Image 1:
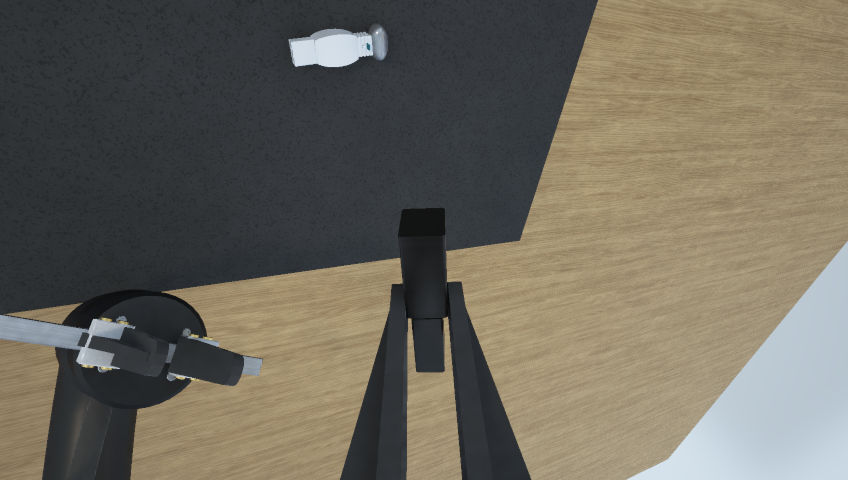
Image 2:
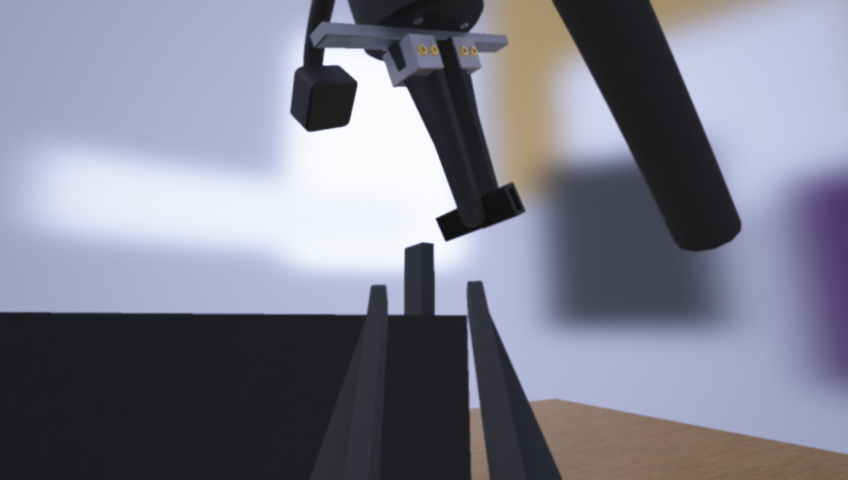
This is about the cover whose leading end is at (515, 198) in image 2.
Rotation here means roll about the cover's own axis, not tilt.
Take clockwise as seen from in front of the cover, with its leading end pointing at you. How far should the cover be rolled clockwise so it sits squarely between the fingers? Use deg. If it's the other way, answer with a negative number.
3
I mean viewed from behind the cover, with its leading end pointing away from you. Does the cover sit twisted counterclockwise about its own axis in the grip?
no
